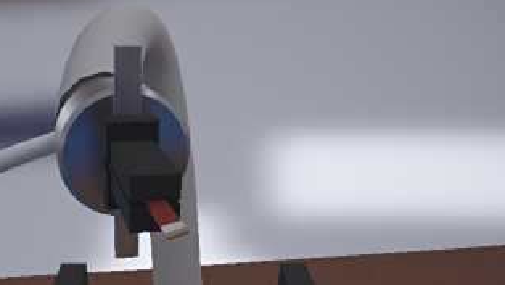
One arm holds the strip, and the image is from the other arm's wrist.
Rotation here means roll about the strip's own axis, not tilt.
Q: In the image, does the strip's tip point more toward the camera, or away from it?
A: Toward
